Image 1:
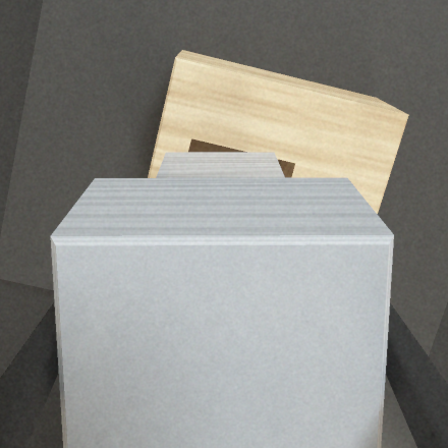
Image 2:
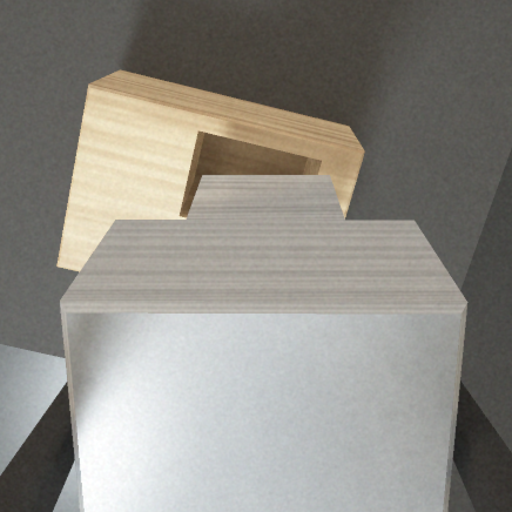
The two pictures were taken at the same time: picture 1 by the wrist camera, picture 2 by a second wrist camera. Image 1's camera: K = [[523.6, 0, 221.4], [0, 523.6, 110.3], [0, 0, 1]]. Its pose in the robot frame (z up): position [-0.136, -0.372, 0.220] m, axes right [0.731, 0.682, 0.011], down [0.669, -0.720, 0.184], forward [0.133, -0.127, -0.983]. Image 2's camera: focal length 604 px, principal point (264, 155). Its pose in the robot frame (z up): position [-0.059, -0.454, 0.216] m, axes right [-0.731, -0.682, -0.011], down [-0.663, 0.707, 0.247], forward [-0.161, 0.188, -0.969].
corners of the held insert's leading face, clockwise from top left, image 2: (207, 177), (324, 177), (322, 252), (209, 252)
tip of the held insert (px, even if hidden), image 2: (266, 215)

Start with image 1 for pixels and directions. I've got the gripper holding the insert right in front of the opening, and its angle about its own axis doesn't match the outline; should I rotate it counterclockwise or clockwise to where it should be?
Rotate it 13.9° clockwise.

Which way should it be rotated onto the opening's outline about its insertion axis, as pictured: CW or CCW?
CW
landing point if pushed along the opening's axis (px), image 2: (266, 201)
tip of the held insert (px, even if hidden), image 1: (220, 187)
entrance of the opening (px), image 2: (249, 188)
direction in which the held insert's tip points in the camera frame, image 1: [-0.01, -0.17, 0.98]
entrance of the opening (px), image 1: (234, 187)

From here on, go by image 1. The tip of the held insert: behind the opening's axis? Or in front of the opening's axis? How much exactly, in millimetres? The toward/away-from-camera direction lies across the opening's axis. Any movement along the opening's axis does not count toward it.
in front, 4 mm

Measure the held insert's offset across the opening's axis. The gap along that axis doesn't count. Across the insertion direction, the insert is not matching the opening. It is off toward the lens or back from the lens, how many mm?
Toward the lens, 4 mm.
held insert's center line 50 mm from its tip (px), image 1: (220, 257)
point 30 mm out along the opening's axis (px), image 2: (245, 225)
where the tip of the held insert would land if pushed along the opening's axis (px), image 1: (219, 176)

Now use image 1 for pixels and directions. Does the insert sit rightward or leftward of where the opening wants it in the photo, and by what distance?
Leftward, 5 mm
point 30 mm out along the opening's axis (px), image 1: (237, 221)

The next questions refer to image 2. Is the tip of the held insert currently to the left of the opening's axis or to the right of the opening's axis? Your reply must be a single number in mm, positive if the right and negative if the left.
+5

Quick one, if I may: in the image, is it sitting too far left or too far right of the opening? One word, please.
right
